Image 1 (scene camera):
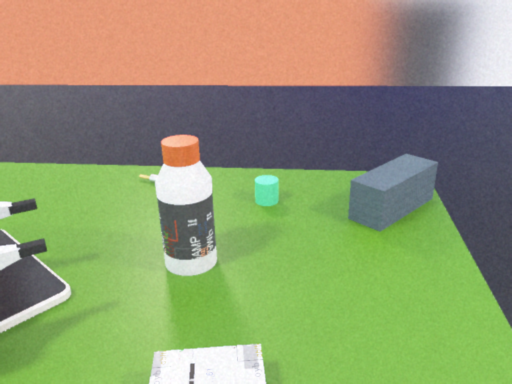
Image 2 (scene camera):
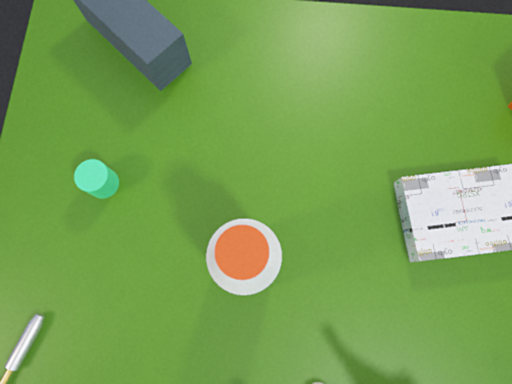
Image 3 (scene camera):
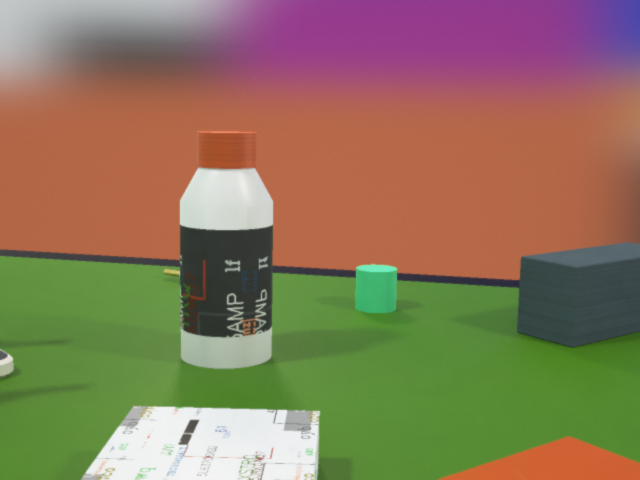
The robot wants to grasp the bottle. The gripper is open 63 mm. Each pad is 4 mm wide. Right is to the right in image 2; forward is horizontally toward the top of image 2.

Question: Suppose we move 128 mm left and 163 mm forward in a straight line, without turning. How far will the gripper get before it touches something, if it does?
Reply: About 93 mm
